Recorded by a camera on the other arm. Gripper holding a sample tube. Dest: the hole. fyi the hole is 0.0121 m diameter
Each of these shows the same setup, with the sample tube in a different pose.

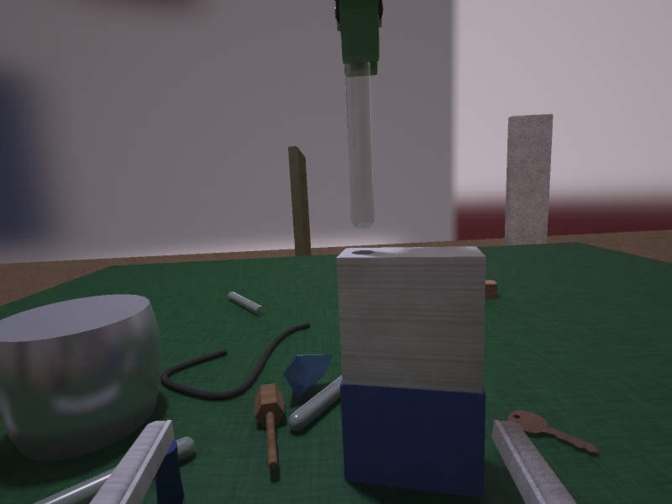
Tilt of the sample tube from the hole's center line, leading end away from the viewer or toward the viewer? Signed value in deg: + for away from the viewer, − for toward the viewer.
0
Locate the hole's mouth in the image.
(363,252)
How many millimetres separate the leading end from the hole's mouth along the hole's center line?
11.9 mm

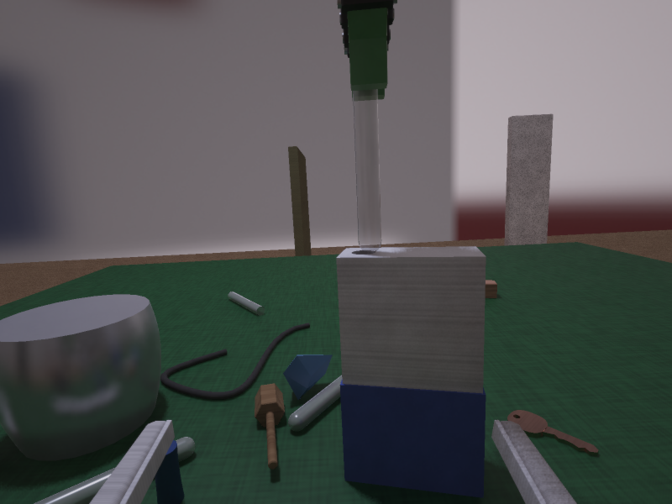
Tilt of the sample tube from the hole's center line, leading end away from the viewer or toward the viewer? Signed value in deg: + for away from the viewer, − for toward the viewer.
-1
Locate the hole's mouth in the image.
(363,252)
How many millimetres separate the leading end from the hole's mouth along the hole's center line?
0.2 mm
